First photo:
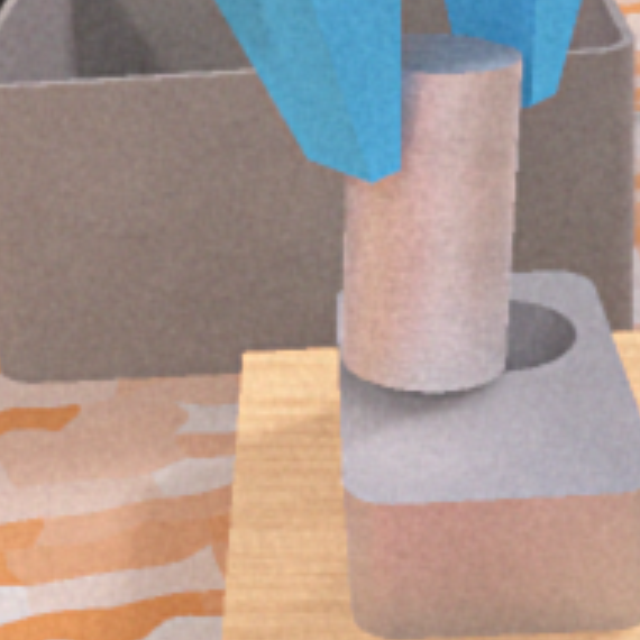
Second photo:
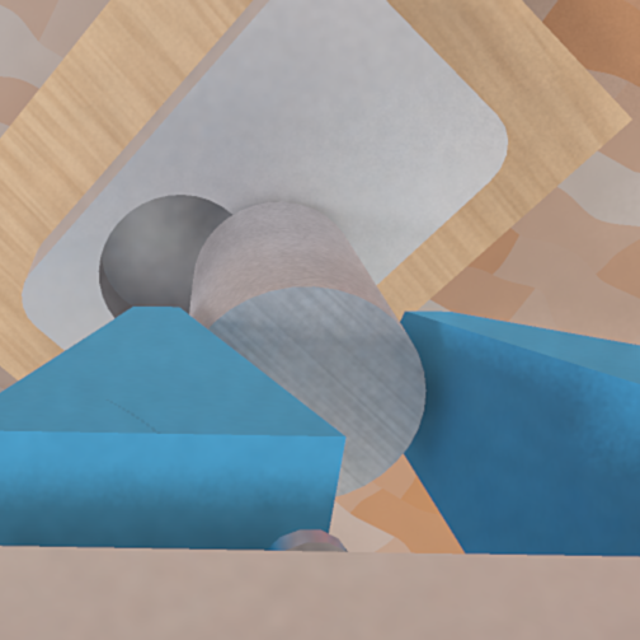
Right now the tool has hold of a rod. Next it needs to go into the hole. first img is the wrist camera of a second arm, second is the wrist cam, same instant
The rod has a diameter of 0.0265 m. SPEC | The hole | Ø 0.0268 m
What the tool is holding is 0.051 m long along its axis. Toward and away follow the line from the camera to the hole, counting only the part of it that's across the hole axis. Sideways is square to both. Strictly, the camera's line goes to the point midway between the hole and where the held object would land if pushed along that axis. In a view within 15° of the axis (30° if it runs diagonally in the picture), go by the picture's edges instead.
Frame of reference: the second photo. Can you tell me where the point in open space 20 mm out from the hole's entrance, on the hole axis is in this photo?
(184, 307)
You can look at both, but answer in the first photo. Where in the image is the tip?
(423, 357)
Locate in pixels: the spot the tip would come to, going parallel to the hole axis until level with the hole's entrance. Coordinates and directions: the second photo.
(271, 278)
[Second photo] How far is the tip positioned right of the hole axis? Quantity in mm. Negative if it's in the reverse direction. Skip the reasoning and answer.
14
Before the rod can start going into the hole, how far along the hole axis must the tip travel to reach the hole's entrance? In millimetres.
2 mm
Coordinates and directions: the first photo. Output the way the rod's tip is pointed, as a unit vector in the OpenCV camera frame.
[-0.01, 0.96, 0.30]
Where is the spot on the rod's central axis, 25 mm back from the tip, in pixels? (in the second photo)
(283, 327)
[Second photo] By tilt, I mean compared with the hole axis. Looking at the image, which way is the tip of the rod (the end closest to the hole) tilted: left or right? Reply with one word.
right
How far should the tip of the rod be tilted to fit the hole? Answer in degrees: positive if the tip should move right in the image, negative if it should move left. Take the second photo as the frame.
-6°
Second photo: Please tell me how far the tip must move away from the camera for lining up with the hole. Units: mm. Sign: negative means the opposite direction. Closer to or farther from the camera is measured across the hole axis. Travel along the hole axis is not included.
-8
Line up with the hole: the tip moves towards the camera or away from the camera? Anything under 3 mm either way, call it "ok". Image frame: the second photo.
towards
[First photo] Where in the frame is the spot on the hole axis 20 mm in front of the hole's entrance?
(492, 224)
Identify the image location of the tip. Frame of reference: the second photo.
(273, 280)
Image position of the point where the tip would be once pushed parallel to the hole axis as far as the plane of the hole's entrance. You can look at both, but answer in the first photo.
(423, 366)
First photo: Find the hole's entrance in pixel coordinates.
(495, 334)
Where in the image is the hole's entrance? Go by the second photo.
(176, 273)
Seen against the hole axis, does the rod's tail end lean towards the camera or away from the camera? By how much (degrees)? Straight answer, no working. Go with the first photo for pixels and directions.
4 degrees away
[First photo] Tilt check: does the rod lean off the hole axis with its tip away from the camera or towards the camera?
towards
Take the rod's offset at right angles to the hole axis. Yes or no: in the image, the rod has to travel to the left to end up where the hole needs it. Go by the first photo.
No
